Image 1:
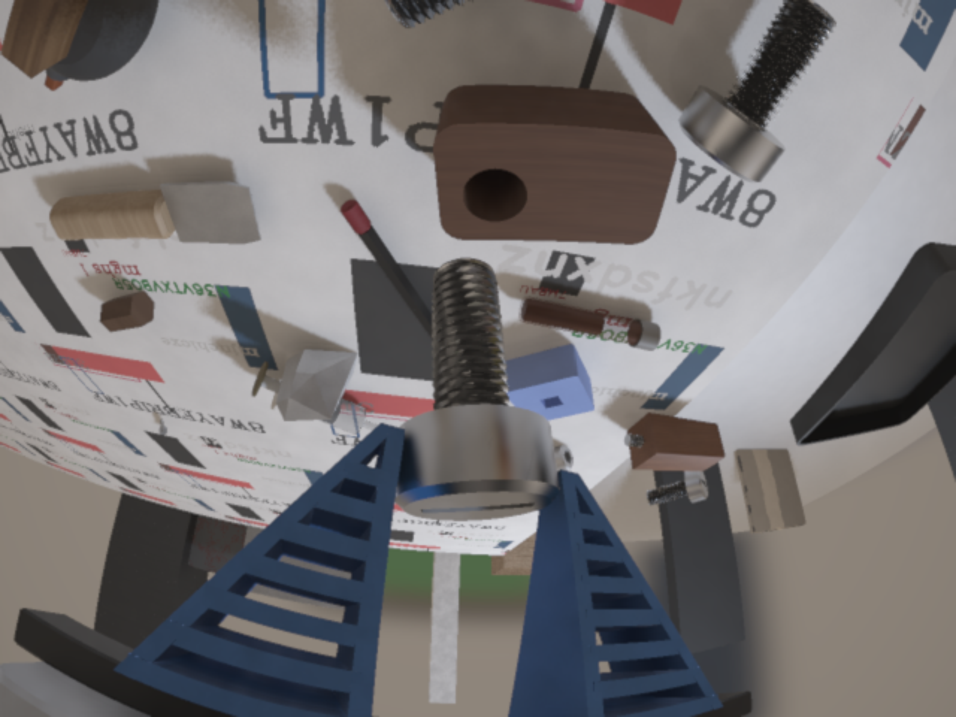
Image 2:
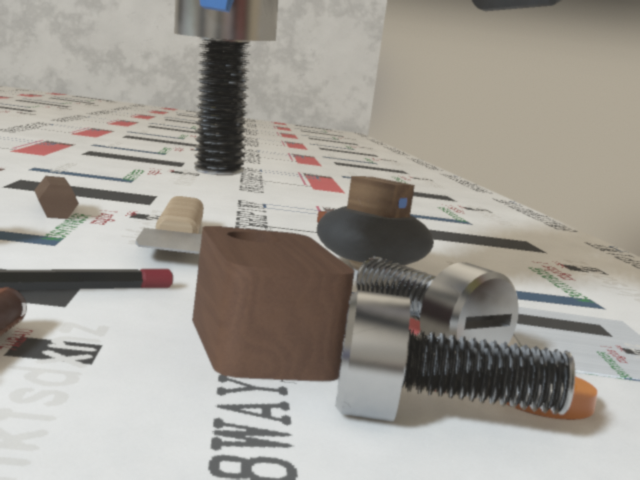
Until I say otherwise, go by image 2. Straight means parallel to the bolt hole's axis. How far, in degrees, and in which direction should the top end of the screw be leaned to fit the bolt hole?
4° to the right

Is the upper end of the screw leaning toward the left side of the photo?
Yes

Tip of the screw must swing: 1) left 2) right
1

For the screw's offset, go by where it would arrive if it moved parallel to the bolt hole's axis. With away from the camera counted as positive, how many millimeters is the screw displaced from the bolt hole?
5.2 mm

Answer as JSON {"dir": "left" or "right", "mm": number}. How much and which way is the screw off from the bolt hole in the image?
{"dir": "left", "mm": 13.1}

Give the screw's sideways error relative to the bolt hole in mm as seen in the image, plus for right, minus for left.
-13.1 mm

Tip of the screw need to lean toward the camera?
Yes
